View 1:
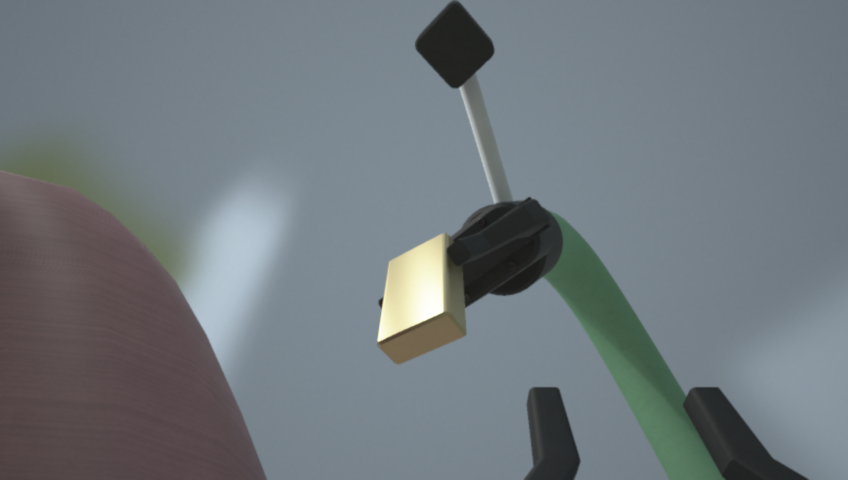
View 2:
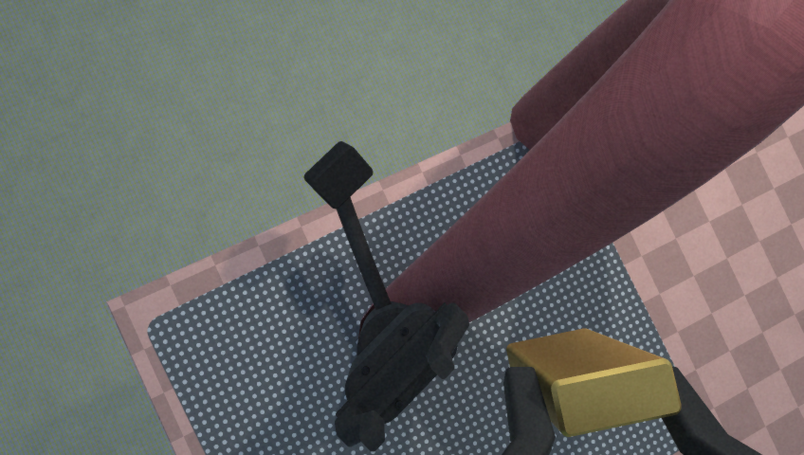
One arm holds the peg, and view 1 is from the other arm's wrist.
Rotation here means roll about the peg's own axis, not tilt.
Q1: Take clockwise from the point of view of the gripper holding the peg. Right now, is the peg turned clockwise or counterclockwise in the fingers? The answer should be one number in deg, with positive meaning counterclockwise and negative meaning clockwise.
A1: 11
